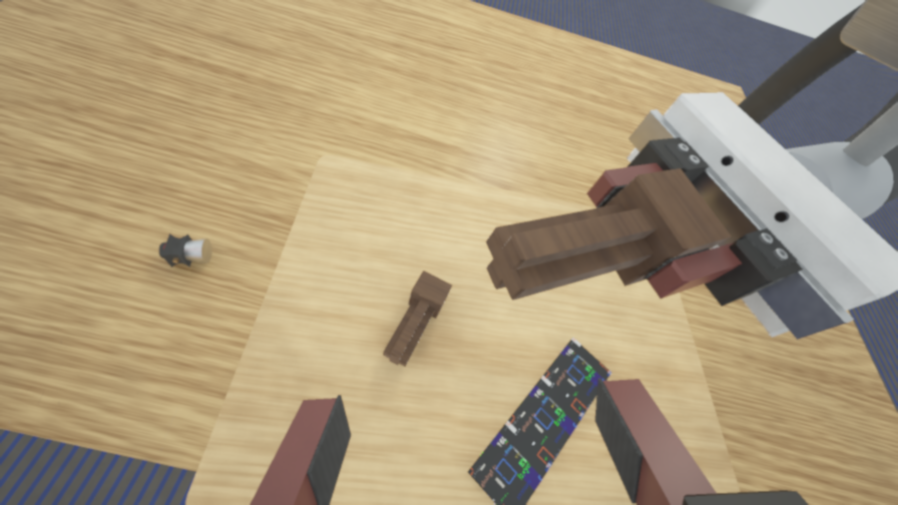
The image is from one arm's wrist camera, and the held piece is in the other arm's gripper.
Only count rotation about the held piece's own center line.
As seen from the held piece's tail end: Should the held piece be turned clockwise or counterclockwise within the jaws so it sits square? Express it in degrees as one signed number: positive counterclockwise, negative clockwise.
-4
